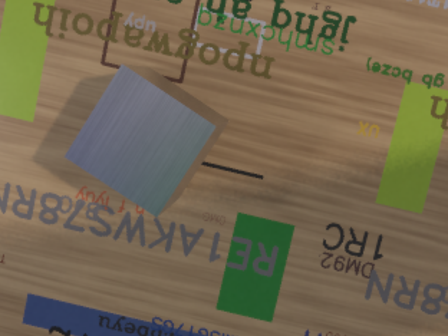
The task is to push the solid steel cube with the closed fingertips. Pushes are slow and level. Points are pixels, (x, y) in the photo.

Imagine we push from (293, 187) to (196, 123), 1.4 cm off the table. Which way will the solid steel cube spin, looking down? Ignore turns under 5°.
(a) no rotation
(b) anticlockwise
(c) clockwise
b
